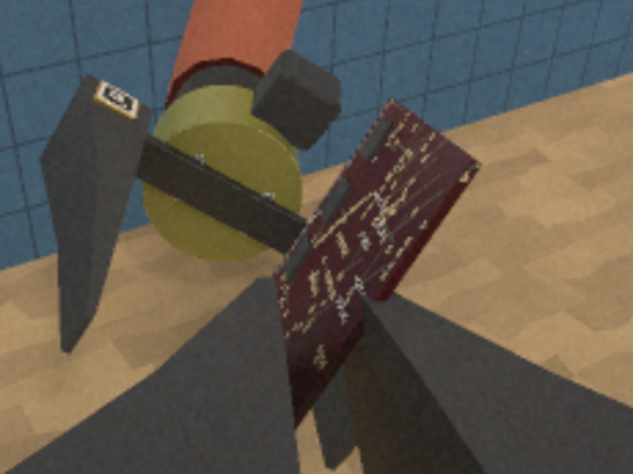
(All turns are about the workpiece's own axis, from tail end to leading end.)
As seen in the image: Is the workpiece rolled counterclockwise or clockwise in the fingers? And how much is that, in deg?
32.0° clockwise
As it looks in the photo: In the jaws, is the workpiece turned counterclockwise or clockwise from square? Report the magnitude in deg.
32.0° clockwise
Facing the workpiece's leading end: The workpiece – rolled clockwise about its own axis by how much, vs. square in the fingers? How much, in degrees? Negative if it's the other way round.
-32.0
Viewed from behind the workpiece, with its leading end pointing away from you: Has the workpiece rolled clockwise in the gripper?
Yes
